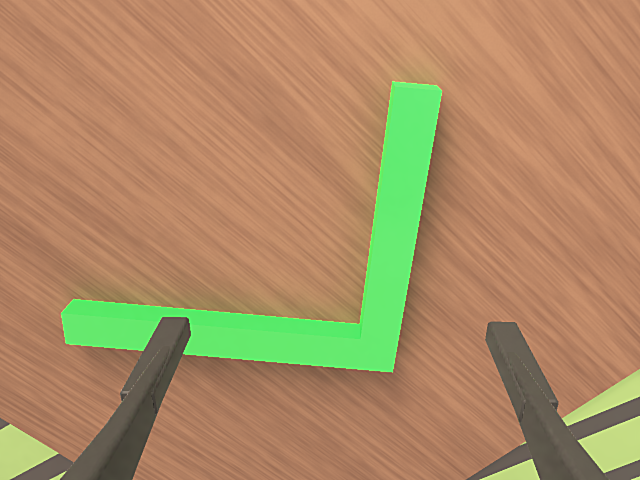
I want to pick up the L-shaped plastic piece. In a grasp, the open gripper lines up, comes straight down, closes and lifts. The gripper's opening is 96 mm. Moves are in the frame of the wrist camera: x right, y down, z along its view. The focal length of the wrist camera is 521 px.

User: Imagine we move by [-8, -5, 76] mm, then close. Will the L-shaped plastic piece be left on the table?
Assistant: No

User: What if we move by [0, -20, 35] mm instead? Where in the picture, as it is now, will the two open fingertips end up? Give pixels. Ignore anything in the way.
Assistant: [212, 261] and [457, 264]

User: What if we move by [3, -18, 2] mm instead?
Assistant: [201, 271] and [493, 275]

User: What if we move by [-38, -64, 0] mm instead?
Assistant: [75, 130] and [368, 131]

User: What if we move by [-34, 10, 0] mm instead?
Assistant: [86, 358] and [379, 363]
